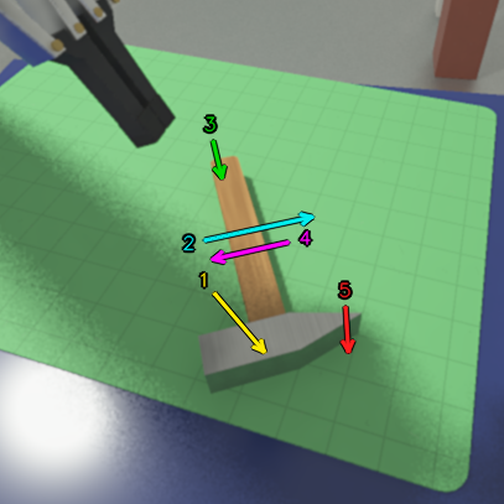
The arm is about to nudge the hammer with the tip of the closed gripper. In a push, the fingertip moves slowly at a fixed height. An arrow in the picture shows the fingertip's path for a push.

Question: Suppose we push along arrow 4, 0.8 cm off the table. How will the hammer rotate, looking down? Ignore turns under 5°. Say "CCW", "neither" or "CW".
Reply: CCW
